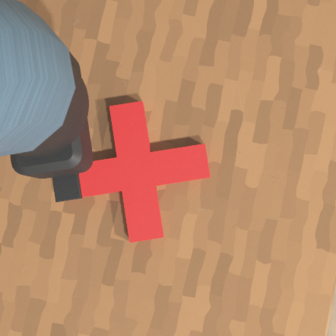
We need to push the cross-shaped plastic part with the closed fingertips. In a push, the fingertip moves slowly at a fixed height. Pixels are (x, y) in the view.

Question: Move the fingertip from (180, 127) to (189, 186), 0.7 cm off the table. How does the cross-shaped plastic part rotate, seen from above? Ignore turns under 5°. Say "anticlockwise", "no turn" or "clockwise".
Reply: clockwise
